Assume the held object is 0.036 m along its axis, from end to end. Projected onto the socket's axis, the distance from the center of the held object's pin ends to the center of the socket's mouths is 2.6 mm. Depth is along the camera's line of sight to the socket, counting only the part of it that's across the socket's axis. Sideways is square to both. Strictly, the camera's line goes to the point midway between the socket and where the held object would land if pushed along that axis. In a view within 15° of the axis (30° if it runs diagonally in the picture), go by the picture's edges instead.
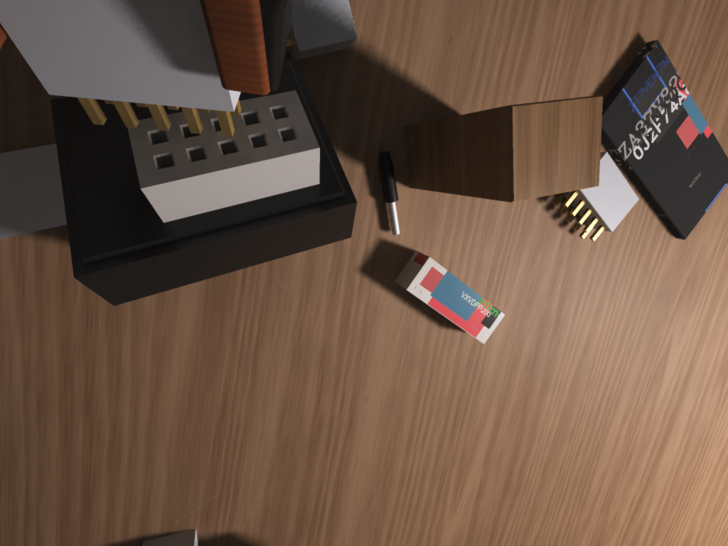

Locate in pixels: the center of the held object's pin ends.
[169, 116]
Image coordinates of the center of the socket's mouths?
[224, 135]
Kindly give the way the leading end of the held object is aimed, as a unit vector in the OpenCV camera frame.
[-0.07, 0.51, 0.86]
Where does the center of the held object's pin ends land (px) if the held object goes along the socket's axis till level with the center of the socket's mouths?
[173, 124]
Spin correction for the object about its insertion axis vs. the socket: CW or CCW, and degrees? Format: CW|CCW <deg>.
CCW 25
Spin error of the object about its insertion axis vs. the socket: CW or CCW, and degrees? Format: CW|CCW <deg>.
CW 25
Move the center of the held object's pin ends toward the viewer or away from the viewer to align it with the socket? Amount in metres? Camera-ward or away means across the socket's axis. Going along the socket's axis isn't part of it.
0.0077 m toward
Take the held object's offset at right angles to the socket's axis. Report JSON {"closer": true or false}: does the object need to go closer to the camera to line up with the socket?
{"closer": true}
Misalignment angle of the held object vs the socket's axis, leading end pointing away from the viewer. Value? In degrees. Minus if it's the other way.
-7
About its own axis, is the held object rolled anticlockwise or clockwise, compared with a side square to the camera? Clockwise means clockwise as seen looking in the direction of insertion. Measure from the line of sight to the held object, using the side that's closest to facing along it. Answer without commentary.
Clockwise
